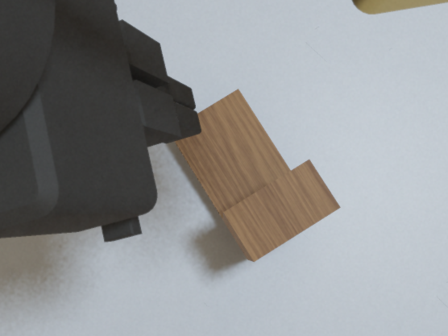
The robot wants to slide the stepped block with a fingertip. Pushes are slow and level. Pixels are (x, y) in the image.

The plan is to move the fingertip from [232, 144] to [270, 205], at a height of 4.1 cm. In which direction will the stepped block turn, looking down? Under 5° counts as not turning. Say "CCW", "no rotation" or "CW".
no rotation
